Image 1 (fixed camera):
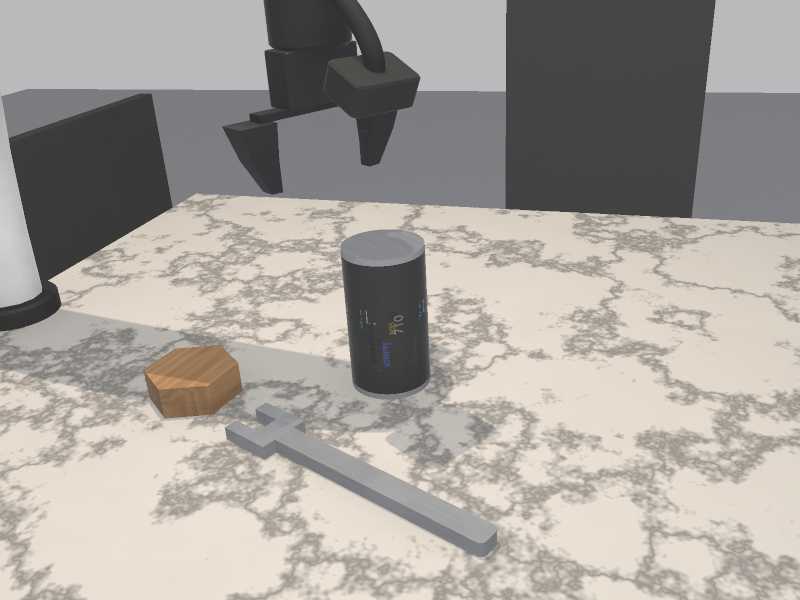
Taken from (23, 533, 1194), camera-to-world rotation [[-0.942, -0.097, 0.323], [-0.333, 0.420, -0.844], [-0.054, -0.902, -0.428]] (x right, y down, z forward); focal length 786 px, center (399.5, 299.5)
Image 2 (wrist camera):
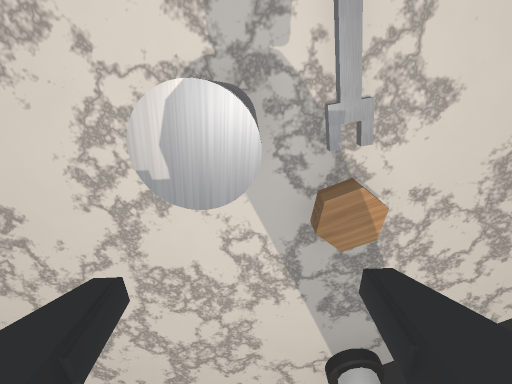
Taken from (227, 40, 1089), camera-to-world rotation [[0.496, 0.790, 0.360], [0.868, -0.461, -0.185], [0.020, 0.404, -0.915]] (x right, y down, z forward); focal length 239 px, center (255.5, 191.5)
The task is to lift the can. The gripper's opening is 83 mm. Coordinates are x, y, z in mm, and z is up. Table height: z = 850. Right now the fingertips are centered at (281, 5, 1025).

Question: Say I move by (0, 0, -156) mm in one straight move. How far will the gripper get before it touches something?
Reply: About 82 mm

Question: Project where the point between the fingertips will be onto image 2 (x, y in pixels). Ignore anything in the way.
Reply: (248, 160)

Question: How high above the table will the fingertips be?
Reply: 19 mm

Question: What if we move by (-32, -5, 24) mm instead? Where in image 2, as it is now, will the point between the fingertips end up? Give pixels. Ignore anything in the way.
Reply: (145, 279)

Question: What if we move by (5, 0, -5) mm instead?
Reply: (251, 283)

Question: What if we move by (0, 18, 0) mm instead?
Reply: (289, 263)
